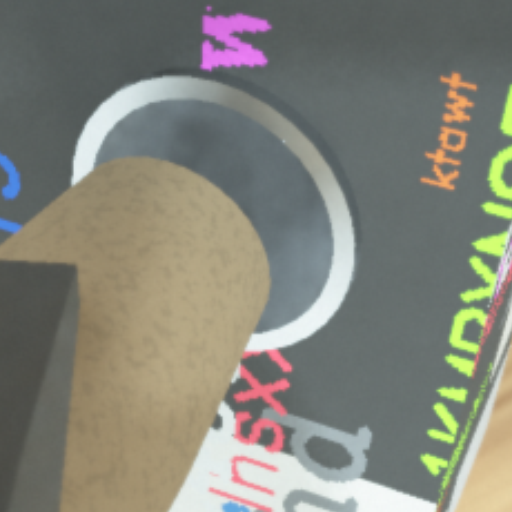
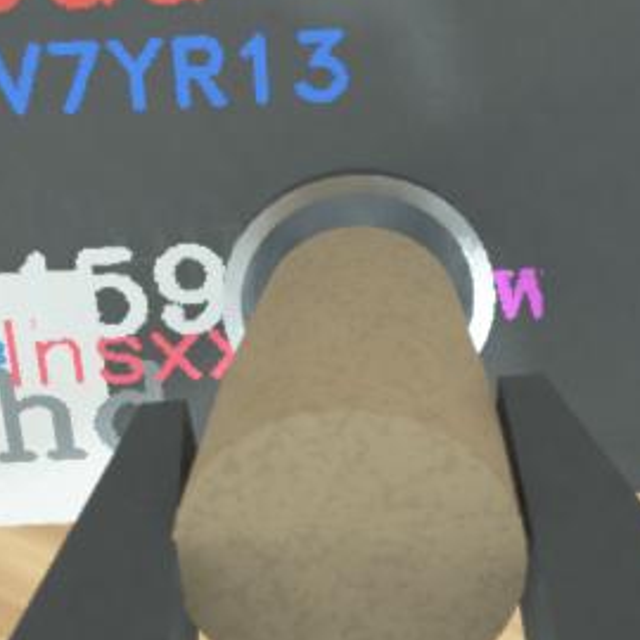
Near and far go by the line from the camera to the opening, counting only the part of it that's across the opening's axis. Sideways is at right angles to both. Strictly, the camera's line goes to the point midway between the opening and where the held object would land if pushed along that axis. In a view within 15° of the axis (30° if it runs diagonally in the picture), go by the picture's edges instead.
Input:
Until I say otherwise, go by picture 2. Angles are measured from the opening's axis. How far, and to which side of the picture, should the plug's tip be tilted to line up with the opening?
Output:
4° to the left

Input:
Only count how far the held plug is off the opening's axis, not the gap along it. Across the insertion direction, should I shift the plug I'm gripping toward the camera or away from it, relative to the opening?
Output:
I should shift it away from the camera.

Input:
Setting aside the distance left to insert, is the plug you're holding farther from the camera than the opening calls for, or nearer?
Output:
Nearer

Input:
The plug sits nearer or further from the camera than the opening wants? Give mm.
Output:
Nearer, 1.3 mm.
